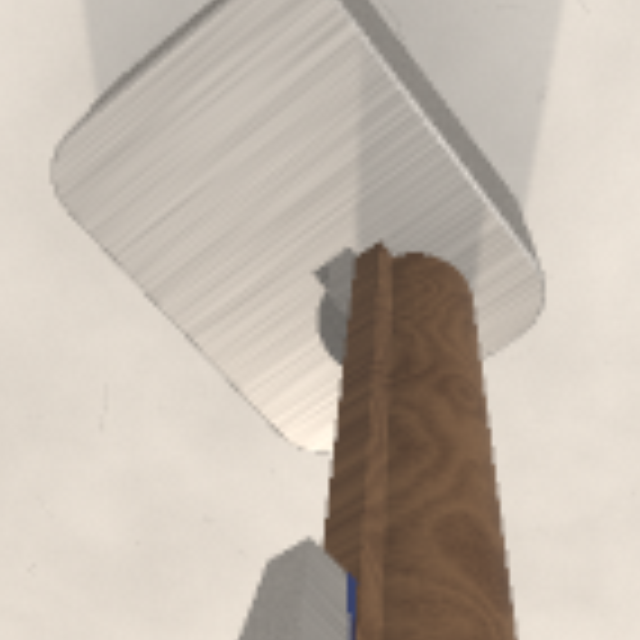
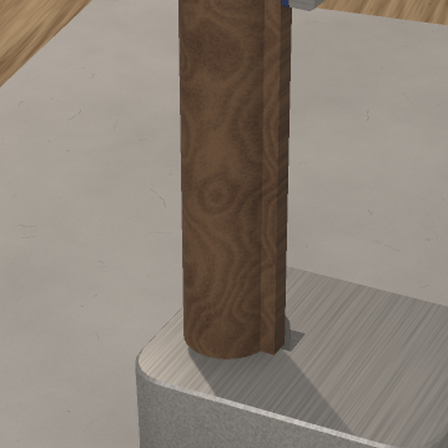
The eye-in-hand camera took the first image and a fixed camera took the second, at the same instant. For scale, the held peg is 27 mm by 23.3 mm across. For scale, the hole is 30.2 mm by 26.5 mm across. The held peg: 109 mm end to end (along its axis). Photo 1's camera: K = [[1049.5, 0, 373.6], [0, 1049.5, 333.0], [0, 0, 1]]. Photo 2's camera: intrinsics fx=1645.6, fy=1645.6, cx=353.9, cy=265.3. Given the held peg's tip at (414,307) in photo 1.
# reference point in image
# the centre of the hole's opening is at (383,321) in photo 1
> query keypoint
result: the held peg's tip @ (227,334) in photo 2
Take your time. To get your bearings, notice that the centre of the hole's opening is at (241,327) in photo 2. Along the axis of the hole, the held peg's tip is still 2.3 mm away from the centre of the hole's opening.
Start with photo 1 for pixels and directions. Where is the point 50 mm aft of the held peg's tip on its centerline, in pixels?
(416,448)
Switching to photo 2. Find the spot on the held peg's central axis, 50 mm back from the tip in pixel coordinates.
(227,167)
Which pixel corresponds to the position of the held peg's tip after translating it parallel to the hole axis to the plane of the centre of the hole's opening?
(227,341)
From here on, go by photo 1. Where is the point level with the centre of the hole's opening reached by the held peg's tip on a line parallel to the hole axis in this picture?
(414,302)
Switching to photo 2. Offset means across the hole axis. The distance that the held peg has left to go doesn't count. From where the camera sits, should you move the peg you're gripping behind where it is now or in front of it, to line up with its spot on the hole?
Behind
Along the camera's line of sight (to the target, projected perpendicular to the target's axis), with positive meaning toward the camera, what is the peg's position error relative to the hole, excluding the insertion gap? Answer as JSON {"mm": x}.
{"mm": 6.5}
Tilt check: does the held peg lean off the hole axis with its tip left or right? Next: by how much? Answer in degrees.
Left, 1°
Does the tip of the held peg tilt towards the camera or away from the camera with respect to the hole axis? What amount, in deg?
Towards, 1°
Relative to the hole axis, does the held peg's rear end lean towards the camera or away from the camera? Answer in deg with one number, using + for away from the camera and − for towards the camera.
1
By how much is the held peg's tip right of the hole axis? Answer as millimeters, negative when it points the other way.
-3.7
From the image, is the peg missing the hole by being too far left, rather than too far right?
Yes
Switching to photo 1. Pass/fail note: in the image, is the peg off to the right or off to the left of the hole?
Off to the right
